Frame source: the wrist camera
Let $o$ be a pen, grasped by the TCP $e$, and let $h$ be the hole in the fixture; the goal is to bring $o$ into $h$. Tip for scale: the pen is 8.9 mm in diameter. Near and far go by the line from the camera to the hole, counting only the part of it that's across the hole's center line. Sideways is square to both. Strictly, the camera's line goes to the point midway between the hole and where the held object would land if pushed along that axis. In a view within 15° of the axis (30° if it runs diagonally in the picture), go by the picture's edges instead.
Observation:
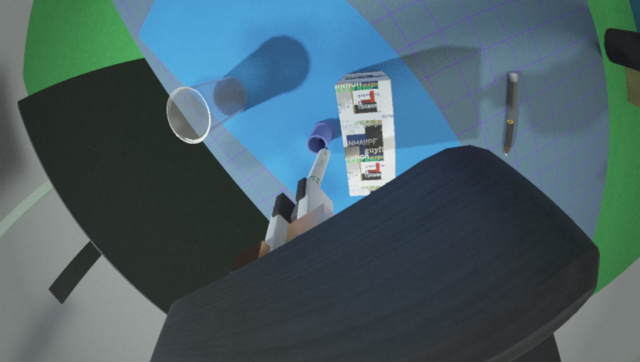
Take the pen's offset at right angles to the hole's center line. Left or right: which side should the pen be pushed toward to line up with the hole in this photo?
left

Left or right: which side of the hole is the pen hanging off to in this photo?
right

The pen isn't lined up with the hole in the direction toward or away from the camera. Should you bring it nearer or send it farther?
Farther
